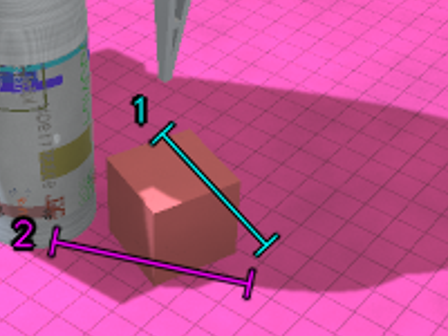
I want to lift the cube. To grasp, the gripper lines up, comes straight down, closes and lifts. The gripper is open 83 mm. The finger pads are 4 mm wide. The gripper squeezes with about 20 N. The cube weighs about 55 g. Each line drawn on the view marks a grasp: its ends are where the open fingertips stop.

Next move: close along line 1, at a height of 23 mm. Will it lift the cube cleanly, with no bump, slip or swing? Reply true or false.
true
